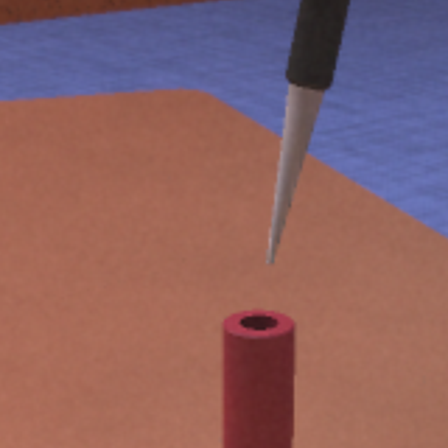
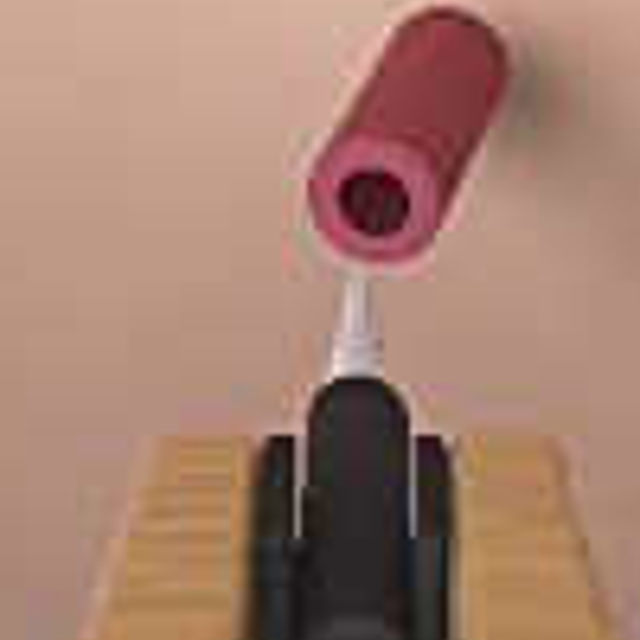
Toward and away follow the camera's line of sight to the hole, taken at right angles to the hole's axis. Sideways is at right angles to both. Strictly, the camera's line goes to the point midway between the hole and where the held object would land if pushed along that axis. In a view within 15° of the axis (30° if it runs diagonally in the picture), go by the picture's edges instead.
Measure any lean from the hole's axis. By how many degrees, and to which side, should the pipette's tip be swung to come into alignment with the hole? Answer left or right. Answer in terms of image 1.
11 degrees, right

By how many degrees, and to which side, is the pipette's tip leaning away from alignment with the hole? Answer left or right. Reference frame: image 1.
11 degrees, left

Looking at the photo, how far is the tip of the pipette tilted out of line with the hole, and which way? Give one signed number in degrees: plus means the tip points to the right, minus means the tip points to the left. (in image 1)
-11°

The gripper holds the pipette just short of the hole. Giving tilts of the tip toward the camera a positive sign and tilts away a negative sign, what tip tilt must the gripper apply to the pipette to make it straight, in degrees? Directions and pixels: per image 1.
-9°

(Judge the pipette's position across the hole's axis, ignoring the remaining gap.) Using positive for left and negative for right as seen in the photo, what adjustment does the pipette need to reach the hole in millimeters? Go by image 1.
+2 mm
